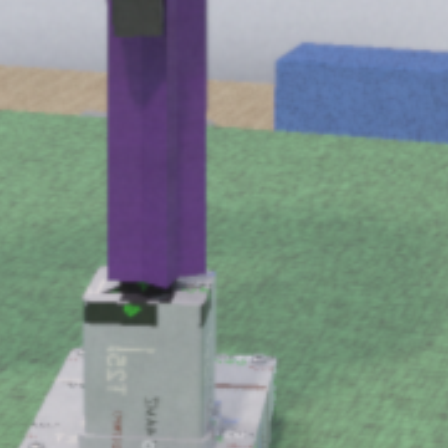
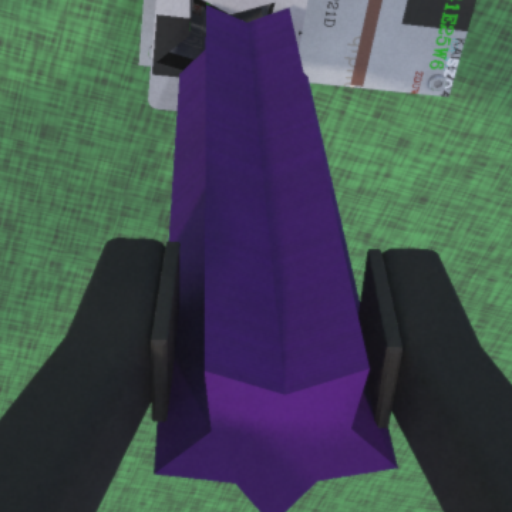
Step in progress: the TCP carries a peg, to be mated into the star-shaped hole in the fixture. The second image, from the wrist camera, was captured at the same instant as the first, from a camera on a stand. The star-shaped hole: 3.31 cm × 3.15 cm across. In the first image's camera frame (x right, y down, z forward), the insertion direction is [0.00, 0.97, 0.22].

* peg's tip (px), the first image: (152, 273)
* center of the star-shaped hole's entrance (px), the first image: (150, 285)
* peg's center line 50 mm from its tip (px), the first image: (153, 116)
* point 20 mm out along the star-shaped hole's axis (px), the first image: (150, 223)
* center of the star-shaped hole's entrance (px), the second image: (225, 50)
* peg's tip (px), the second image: (245, 57)
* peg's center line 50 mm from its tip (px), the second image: (256, 179)
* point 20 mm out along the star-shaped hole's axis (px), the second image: (225, 90)
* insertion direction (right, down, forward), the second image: [-0.04, -0.47, 0.88]
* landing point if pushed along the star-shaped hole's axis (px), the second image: (245, 52)
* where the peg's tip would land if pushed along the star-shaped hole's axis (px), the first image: (152, 280)
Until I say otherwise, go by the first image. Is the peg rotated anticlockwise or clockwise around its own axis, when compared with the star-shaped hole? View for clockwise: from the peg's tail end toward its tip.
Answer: anticlockwise
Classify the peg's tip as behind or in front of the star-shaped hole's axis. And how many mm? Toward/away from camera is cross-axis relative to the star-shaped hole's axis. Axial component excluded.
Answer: behind, 5 mm
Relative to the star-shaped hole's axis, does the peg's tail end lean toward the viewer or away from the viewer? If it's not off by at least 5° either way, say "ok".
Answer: ok
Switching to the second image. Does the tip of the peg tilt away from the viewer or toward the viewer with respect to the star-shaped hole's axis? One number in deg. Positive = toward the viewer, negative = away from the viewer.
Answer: 0.2
